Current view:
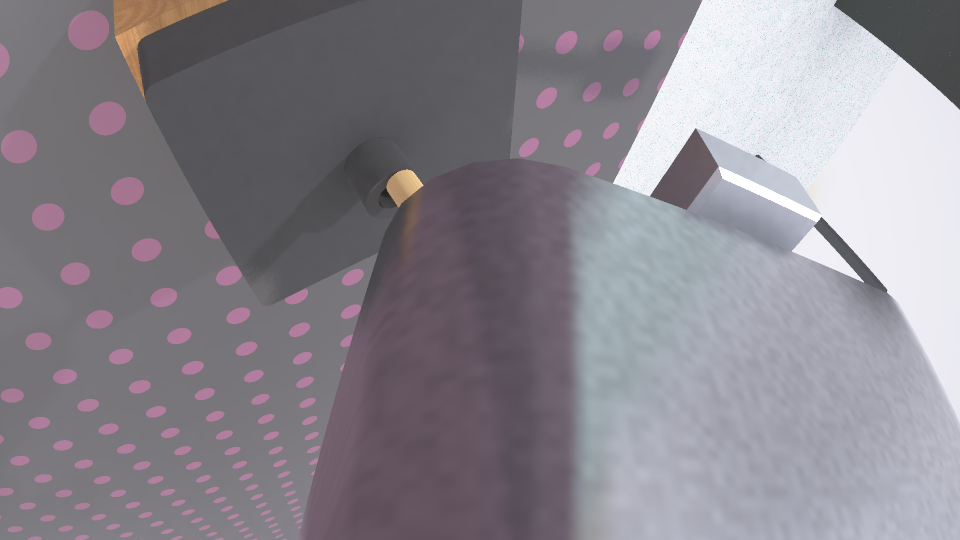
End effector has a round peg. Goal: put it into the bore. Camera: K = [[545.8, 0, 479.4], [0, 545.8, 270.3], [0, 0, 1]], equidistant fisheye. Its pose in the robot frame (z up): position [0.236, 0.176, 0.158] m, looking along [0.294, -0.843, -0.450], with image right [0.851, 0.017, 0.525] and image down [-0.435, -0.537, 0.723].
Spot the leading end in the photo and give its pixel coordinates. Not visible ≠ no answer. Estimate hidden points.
(399, 180)

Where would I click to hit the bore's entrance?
(394, 195)

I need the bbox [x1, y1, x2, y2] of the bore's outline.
[378, 181, 410, 208]

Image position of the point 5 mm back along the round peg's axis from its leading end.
(409, 194)

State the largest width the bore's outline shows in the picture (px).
35

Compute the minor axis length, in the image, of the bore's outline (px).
22

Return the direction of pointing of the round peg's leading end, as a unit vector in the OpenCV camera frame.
[-0.52, -0.72, 0.45]

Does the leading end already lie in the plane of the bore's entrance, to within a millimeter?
yes

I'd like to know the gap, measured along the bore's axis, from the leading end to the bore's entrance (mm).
0.2

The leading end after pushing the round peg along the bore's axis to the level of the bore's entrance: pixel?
(399, 179)

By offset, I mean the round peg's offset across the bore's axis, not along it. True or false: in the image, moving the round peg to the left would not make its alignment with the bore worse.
True

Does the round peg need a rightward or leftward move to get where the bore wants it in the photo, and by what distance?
Leftward, 3.0 mm

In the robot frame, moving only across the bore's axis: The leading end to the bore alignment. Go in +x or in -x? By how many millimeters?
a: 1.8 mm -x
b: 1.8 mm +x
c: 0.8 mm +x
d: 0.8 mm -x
a

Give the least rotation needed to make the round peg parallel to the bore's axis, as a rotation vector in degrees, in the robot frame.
[0, 0, 0]

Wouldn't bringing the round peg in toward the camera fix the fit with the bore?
No

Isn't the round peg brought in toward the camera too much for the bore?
Yes

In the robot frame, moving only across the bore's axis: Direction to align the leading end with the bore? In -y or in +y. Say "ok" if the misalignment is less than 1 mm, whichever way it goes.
-y

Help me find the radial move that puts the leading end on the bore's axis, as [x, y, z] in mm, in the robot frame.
[-1.8, -4.5, 0.0]
